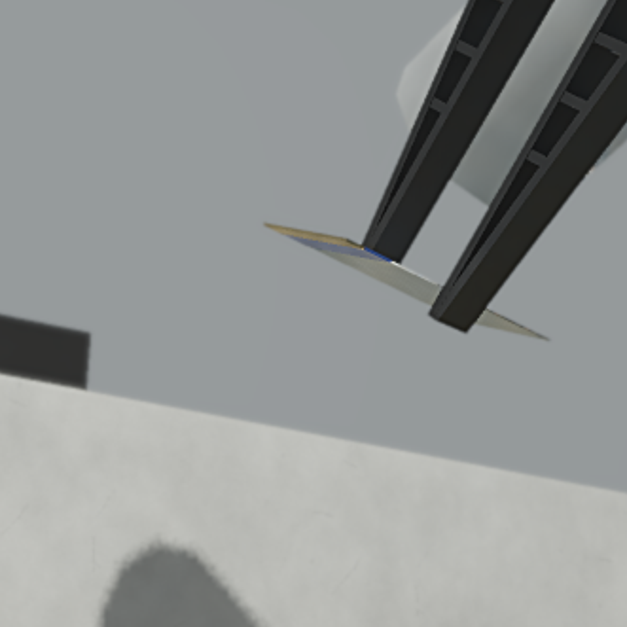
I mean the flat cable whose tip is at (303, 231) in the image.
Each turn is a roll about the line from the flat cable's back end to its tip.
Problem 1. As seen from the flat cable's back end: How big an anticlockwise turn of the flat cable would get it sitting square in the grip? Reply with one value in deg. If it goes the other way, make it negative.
15.4
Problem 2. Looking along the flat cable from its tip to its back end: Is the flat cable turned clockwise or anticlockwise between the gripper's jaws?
anticlockwise
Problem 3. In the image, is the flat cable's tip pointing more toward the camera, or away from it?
toward
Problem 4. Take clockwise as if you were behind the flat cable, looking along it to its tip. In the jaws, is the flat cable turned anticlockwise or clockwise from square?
clockwise
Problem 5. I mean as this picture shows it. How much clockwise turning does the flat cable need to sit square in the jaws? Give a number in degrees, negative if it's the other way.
15.4
